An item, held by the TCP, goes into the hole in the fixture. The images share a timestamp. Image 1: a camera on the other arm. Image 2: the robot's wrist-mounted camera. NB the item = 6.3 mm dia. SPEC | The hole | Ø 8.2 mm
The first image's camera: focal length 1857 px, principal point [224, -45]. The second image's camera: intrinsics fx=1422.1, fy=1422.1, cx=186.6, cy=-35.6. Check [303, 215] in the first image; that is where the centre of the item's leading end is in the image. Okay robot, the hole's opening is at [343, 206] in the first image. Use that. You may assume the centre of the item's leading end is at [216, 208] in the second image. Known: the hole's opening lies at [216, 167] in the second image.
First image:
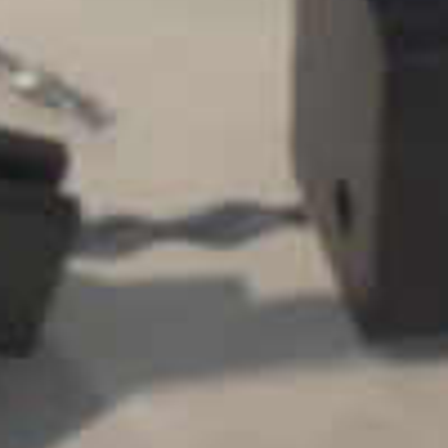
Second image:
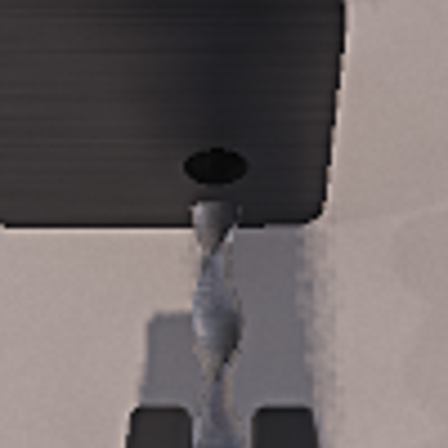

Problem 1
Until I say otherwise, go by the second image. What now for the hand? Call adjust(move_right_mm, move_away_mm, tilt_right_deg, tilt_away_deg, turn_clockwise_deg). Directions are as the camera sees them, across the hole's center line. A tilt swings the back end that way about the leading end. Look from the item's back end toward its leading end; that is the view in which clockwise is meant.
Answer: adjust(0.0, -0.8, 0, 0, 0)
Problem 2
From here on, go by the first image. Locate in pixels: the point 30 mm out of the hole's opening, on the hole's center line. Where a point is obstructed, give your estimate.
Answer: [119, 230]
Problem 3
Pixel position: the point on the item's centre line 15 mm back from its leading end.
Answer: [191, 227]
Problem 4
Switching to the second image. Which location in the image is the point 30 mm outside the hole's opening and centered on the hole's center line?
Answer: [220, 394]
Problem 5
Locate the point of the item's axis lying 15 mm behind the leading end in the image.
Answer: [218, 319]
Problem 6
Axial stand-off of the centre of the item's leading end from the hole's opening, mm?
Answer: 5 mm
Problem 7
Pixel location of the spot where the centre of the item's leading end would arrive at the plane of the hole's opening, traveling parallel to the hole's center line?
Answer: [216, 170]
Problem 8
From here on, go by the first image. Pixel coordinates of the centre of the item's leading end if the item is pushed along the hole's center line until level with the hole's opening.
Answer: [343, 211]
